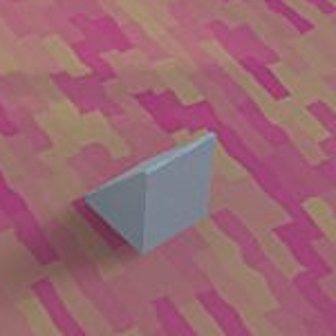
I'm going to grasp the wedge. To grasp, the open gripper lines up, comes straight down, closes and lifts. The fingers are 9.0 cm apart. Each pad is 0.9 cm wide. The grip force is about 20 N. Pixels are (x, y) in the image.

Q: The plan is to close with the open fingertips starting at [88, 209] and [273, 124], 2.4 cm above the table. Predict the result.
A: It's held firmly, and lifts cleanly.
